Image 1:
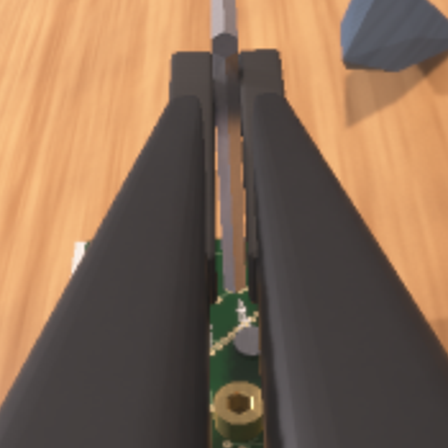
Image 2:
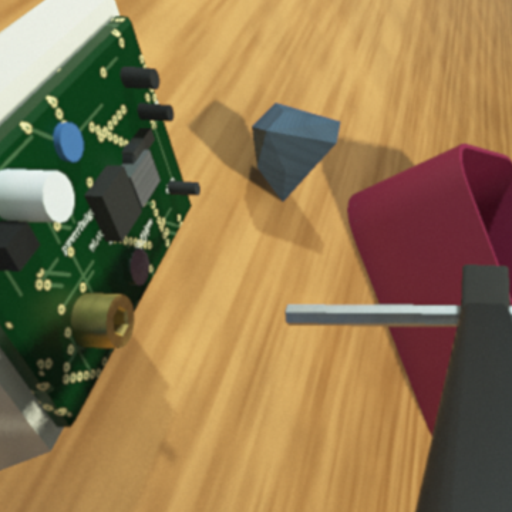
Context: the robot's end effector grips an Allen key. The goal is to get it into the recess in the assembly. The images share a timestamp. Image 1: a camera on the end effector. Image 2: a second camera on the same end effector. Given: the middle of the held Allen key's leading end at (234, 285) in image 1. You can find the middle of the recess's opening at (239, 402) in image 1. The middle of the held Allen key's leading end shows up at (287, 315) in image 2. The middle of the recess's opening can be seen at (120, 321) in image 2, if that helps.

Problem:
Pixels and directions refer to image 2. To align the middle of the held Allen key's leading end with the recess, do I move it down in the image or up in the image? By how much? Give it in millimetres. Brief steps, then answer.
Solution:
Leading end at (287, 315), recess at (120, 321)
Gap along the axis ≈ 28.1 mm
Pushed straight in, it lands at (126, 309)
Its miss has a component of 12.1 px up in the image
Scale that way ≈ 5.71 px/mm
Offset = 12.1 / 5.71 = 2.1 mm
Final answer: Down, 2.1 mm
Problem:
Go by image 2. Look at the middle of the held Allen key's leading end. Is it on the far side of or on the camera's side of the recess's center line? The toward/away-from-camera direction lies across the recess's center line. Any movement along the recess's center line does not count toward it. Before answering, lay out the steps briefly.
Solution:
Image 2: leading end at (287, 315), recess at (120, 321)
Image 1: leading end at (234, 285), recess at (239, 402)
Let g be the gap along the axis, d the offset away from image 2's camera, and s the offset downward in image 2
s ≈ -2.1 mm
In image 2 it looks 25.7 mm out along the axis: 0.89 g + 0.46 d = 25.7
In image 1 it looks -0.3 mm across the axis (right is positive): 0.72 d + 0.7 s = -0.3
Solving: g = 28.0 mm, d = 1.6 mm
Final answer: Far side
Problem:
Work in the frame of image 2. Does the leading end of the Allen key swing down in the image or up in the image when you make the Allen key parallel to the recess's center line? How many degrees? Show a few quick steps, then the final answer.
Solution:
Leading end at (287, 315)
20 mm back along its center line: (399, 315)
If it were straight, that would be at (399, 319)
The difference has a component of 3.1 px up in the image
At about 5.57 px/mm, that's 3.1 / 5.57 = 0.6 mm
Its back end leans asin(0.6 / 20) = 2° that way, so its leading end points down in the image
Final answer: Up, 2 degrees
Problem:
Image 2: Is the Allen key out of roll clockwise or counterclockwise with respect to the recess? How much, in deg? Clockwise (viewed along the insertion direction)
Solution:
Unclear from this view: somewhere between 5 degrees clockwise and 24 degrees counterclockwise. I'd look again from closer, or from another side.
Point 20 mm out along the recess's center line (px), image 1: (237, 331)
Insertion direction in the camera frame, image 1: [0.03, 0.81, 0.58]
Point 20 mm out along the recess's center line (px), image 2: (237, 325)
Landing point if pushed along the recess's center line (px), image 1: (237, 390)
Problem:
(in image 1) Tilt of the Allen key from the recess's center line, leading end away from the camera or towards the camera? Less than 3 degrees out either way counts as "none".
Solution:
none
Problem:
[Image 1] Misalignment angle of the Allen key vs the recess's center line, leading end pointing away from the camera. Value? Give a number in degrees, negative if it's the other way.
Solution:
-2
